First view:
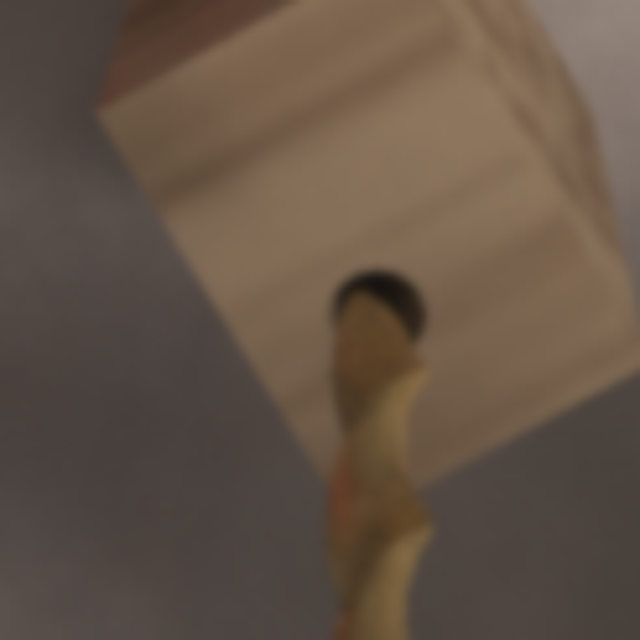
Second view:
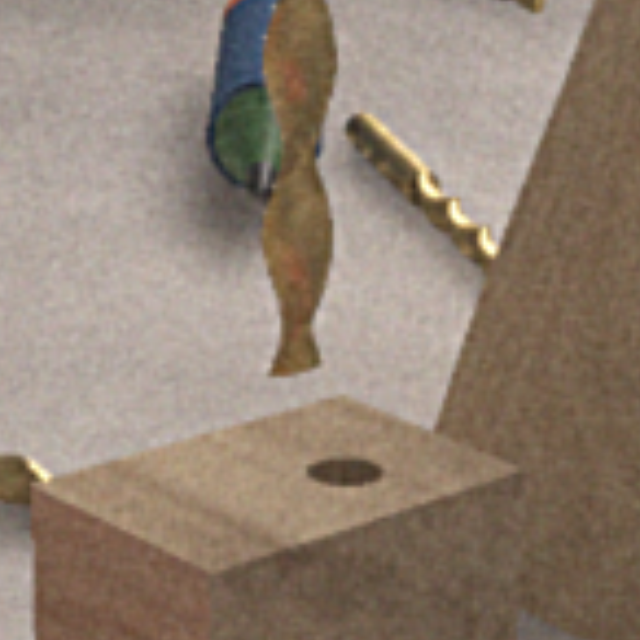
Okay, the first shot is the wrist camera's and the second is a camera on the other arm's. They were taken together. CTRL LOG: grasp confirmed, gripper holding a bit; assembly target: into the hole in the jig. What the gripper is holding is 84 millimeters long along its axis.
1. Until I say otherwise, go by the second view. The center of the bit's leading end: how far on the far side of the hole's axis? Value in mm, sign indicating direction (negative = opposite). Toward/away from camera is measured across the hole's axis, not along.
-0.7
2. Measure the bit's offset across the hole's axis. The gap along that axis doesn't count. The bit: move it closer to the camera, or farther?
Farther
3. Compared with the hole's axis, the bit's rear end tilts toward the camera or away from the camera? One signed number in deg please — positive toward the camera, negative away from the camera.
0
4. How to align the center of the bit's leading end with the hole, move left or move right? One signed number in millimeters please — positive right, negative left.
4.4
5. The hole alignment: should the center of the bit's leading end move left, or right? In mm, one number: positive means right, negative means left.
4.4
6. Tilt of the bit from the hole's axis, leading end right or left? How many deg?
0°
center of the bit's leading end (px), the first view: (379, 330)
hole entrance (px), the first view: (377, 315)
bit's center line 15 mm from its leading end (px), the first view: (379, 468)
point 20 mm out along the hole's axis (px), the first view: (377, 490)
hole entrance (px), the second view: (345, 472)
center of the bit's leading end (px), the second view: (295, 367)
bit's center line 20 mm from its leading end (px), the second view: (298, 139)
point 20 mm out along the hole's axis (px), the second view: (350, 251)
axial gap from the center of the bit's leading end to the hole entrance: 9.8 mm
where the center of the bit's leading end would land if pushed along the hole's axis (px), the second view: (294, 474)
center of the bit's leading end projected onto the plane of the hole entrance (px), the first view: (379, 254)
